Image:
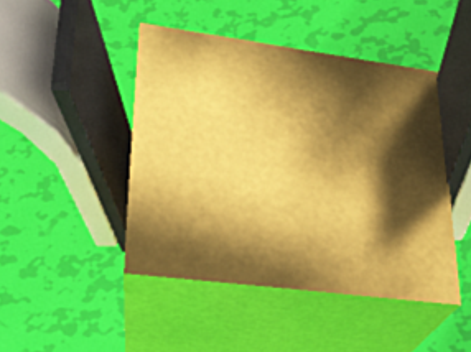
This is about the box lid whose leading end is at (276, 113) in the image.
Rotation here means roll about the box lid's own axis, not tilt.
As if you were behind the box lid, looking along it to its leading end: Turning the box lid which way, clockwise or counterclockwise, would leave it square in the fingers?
Counterclockwise
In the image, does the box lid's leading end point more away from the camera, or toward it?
Away
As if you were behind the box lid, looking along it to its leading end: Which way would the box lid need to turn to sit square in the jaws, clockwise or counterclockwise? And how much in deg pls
Counterclockwise, 12.5°
